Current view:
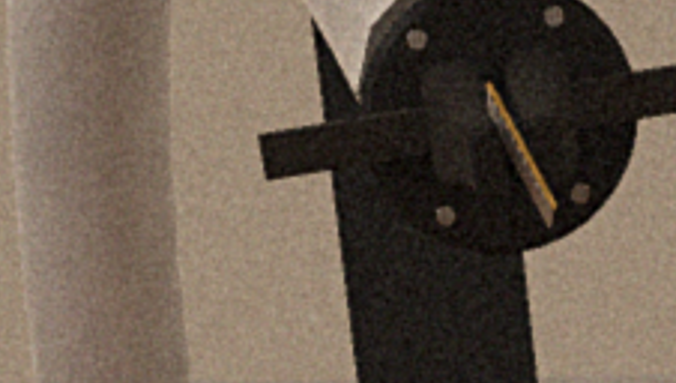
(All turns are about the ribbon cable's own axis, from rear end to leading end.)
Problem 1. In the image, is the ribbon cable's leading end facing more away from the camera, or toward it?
toward

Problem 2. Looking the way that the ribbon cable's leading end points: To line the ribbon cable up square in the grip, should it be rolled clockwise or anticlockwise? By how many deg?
18.8° anticlockwise
